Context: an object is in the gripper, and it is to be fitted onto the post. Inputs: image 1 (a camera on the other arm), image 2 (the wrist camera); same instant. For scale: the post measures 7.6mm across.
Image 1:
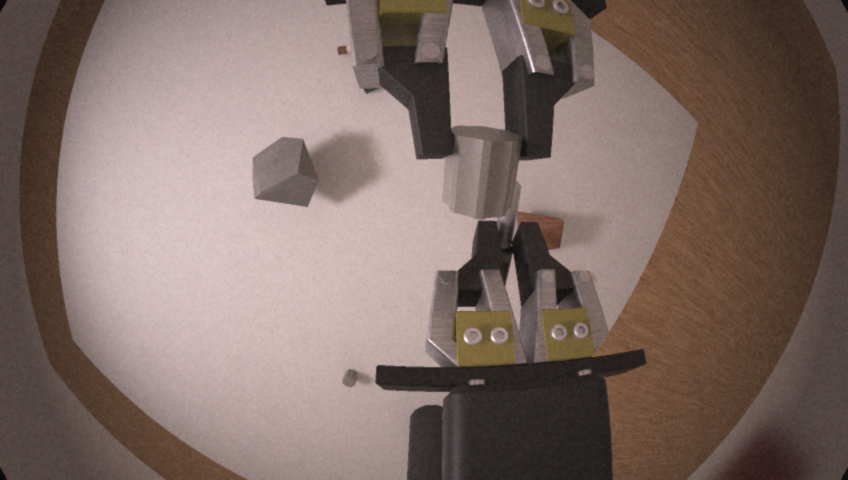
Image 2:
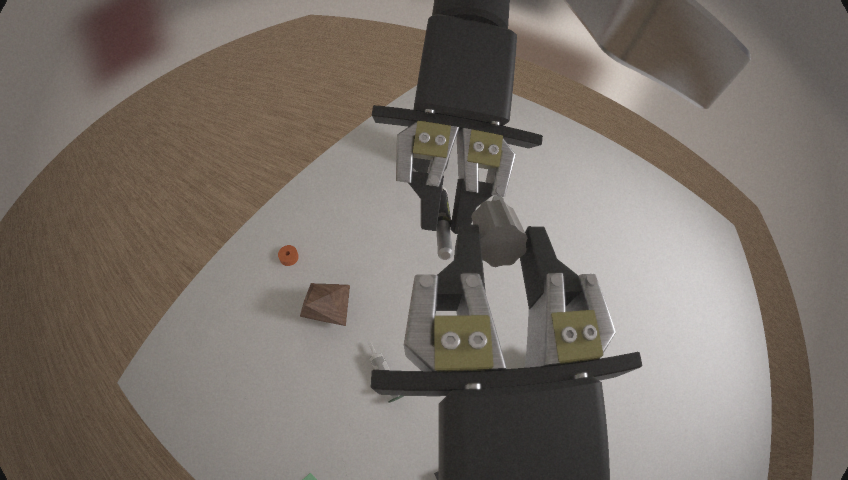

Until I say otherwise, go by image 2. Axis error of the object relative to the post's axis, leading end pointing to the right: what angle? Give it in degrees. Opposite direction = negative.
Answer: 1

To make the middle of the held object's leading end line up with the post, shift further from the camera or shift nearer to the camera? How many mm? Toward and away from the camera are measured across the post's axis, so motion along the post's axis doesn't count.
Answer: Further, 15 mm

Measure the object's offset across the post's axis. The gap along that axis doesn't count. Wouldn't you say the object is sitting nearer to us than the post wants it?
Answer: Yes
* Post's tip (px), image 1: (512, 181)
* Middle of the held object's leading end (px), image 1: (476, 203)
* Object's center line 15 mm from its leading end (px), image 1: (482, 154)
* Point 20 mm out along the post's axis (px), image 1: (518, 129)
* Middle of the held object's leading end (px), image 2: (493, 219)
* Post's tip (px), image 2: (445, 255)
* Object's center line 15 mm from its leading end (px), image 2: (499, 238)
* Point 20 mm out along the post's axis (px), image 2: (448, 283)
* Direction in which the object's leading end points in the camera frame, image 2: [0.02, -0.56, 0.83]
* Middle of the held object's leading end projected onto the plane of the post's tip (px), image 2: (492, 218)
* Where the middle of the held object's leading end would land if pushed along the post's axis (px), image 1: (476, 207)
